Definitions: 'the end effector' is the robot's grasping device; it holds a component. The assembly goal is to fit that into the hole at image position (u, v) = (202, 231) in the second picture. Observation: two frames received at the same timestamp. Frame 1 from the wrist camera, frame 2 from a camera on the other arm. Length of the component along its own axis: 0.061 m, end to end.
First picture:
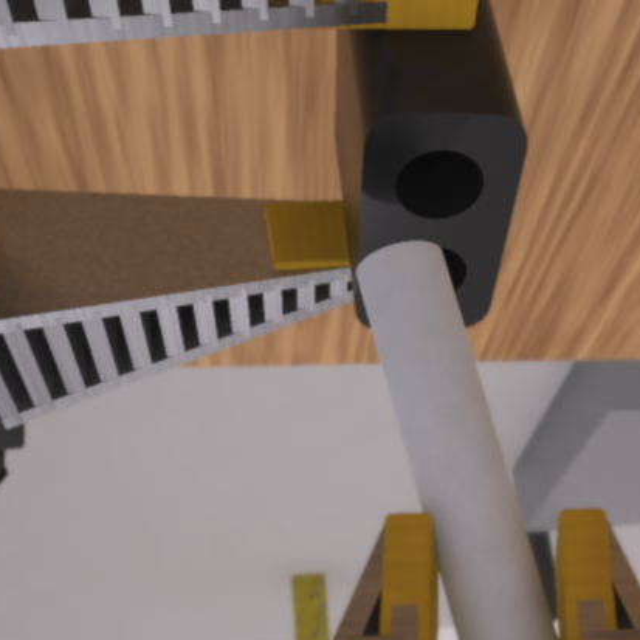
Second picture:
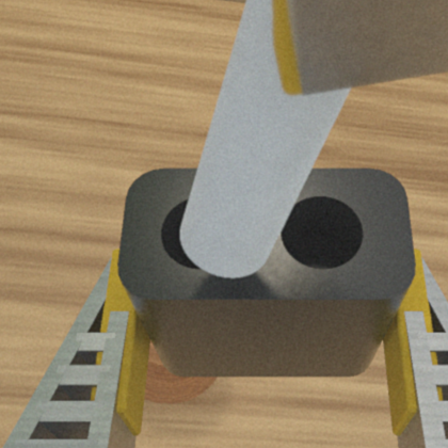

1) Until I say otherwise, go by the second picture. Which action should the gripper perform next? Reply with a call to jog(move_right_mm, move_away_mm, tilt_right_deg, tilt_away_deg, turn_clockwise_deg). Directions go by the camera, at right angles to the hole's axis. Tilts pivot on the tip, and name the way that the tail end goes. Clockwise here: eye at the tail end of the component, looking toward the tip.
jog(-3.2, 7.4, -18, -7, 0)
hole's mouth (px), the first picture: [439, 185]
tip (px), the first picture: [399, 263]
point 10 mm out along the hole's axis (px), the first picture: [449, 236]
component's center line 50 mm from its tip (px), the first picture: [499, 608]
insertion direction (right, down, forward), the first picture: [-0.17, -0.85, 0.50]
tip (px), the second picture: [225, 238]
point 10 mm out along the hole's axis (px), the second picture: [196, 198]
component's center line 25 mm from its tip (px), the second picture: [279, 100]
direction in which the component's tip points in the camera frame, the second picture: [-0.27, 0.60, 0.75]
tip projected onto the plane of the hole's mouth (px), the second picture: [229, 271]
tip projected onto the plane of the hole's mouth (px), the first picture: [391, 209]
